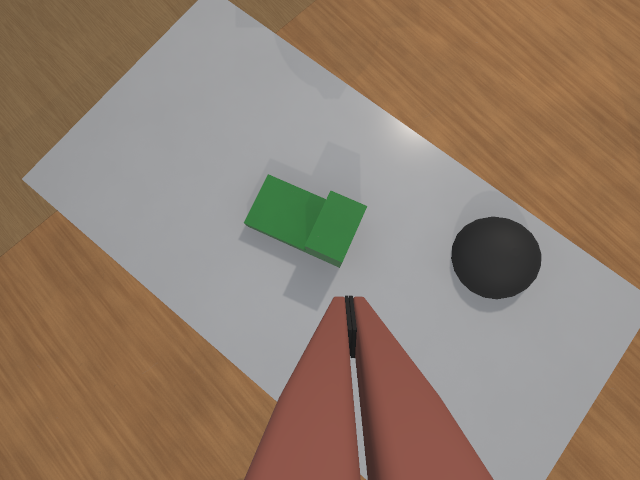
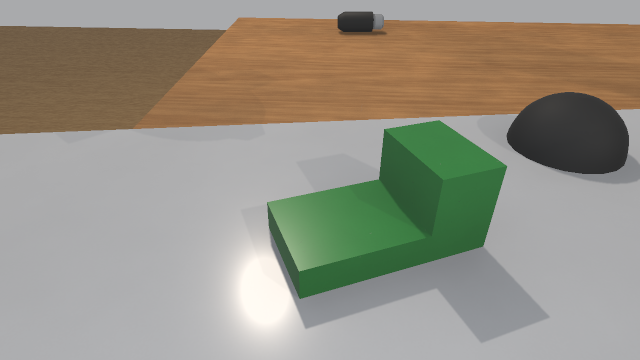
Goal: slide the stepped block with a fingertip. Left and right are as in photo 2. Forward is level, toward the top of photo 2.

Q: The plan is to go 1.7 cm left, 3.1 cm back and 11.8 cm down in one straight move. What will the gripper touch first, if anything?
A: Nothing
